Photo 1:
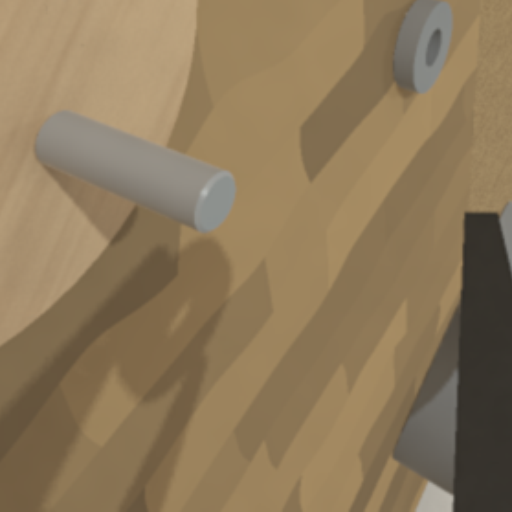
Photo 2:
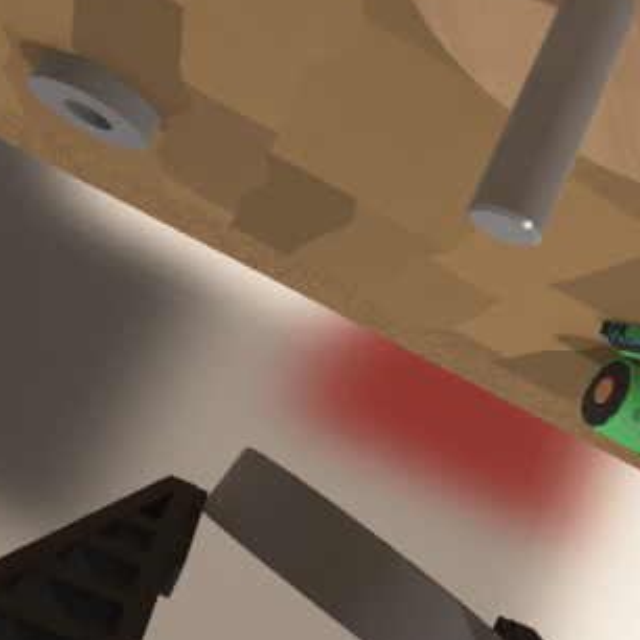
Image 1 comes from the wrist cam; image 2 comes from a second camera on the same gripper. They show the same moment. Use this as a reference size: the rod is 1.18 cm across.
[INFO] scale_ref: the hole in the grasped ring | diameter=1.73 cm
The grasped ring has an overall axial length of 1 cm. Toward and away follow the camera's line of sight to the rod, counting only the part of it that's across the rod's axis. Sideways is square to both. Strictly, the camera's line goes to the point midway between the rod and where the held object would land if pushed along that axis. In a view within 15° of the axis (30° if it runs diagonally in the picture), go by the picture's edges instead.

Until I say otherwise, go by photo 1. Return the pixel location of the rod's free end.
[218, 203]
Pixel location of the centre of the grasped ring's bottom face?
[452, 322]
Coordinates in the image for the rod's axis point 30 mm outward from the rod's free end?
[362, 262]
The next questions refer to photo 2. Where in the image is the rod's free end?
[501, 228]
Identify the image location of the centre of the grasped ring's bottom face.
[372, 543]
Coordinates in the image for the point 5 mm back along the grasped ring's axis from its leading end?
[349, 576]
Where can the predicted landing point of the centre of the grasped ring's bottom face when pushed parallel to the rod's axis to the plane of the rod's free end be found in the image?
[512, 223]
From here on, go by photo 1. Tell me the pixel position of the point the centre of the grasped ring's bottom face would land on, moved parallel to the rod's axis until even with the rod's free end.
[205, 217]
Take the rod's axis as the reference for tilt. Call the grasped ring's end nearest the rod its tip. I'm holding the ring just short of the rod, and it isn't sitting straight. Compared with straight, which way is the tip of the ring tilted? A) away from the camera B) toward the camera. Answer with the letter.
B
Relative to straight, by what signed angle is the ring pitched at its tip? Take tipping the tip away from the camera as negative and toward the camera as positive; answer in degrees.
+10°
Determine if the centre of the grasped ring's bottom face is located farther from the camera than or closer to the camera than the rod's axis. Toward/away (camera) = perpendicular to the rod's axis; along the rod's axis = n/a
Closer
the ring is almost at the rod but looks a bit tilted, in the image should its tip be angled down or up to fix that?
its tip should be angled down.
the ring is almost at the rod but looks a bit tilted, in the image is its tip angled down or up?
its tip is angled up.
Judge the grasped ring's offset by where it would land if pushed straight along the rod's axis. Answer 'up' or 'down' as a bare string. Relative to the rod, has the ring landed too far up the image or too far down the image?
down
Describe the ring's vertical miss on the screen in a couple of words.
Too far down
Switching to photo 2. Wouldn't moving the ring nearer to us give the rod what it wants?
No
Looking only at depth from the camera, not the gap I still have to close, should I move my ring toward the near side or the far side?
Toward the far side.
